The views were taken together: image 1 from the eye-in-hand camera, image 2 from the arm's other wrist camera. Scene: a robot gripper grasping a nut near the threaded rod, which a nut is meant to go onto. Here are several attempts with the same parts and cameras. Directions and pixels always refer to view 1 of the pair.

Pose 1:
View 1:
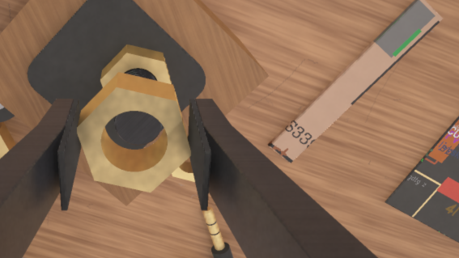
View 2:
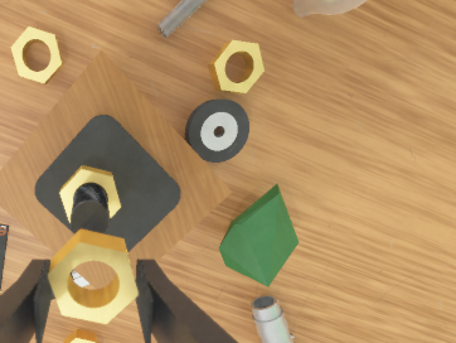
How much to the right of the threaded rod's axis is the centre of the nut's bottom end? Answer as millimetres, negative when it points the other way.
-1.1
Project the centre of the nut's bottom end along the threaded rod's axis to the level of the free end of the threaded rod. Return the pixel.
[134, 93]

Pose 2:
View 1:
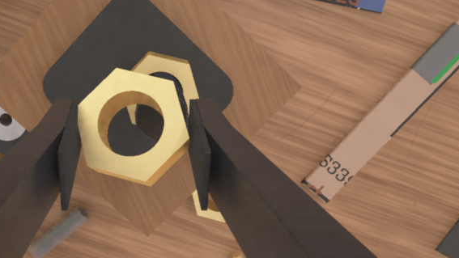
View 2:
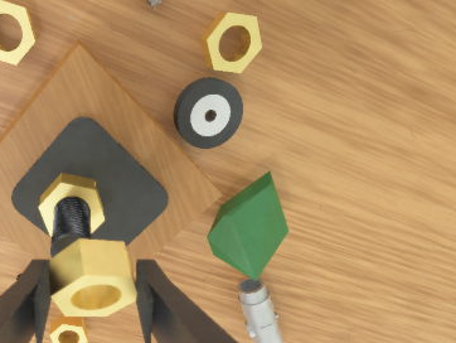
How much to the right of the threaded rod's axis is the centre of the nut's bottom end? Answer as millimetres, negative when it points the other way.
-6.7
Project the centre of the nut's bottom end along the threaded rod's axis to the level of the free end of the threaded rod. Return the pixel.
[138, 123]

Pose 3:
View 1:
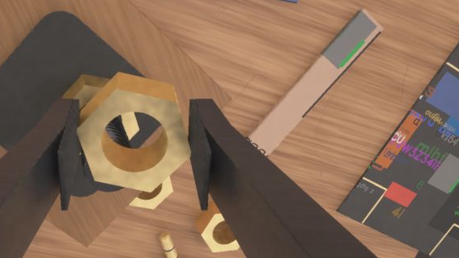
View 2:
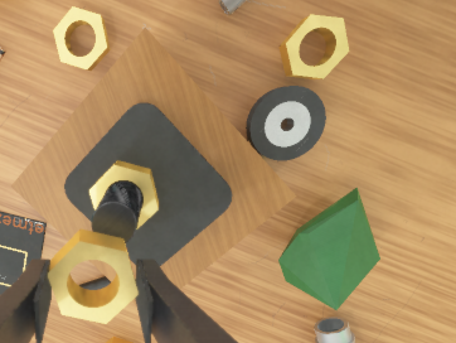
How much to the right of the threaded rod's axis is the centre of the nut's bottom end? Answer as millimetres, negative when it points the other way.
+10.5
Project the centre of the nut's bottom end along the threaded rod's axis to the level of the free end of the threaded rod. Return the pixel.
[133, 118]

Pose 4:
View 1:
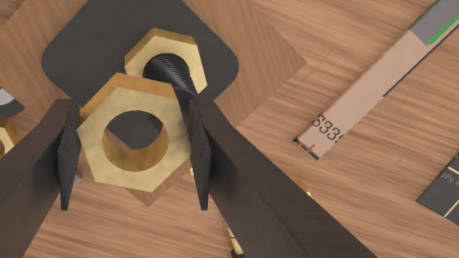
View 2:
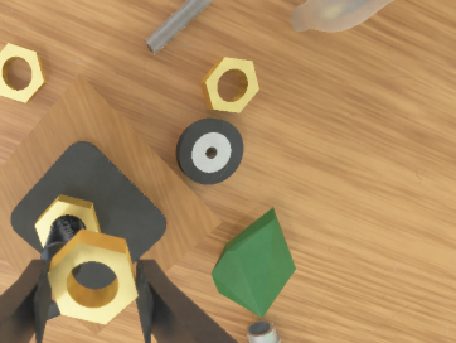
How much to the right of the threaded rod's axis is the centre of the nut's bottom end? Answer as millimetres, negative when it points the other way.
-12.0
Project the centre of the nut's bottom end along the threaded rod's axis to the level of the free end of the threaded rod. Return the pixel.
[132, 114]
